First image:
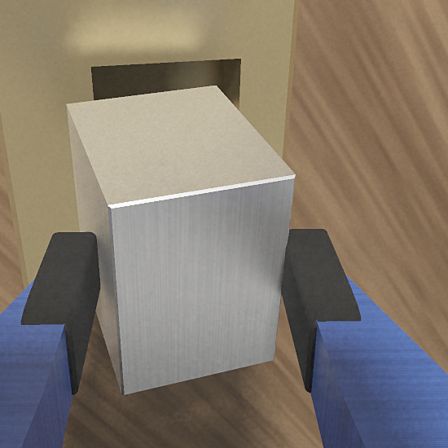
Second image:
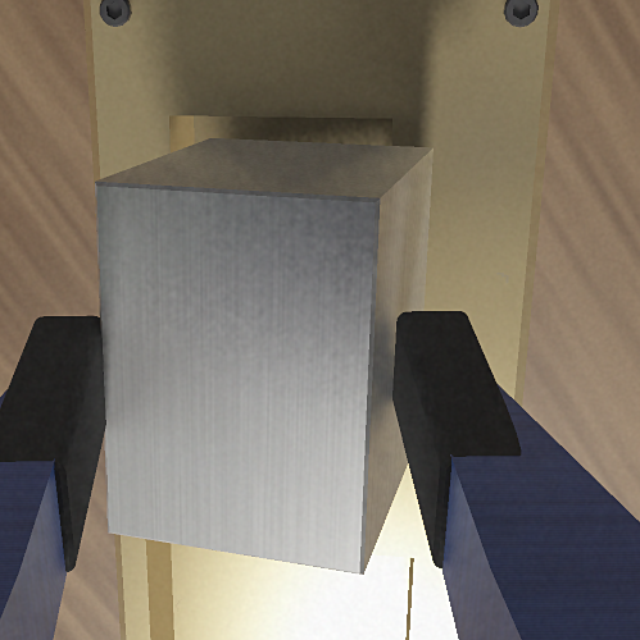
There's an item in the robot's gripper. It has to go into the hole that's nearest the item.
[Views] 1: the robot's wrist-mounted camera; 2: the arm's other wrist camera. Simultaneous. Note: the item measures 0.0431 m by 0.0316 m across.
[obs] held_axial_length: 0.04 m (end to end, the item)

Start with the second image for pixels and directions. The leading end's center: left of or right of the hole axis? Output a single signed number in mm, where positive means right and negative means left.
6.7
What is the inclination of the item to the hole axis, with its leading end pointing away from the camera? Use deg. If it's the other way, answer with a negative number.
1
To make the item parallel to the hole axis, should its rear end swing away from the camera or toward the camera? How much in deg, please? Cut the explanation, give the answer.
away, 1 degree
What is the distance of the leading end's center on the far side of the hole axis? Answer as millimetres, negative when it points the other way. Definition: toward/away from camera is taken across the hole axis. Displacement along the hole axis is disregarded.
-1.8
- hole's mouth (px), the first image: (168, 154)
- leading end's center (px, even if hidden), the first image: (145, 184)
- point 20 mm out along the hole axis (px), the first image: (179, 194)
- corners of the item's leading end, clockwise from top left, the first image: (68, 104), (213, 86), (208, 248), (85, 271)
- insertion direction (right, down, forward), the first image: [-0.13, -0.53, 0.84]
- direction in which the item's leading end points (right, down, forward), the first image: [-0.29, -0.56, 0.78]
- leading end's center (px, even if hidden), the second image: (315, 291)
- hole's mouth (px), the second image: (278, 261)
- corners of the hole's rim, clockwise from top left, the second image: (169, 115), (392, 118), (381, 397), (177, 386)
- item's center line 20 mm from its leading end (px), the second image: (278, 331)
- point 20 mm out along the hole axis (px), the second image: (263, 302)
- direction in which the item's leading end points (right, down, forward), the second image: [0.31, -0.28, 0.91]
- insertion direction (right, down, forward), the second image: [0.15, -0.35, 0.93]
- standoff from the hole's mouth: 14.4 mm
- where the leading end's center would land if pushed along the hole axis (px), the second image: (322, 262)
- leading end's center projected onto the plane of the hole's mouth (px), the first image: (140, 156)
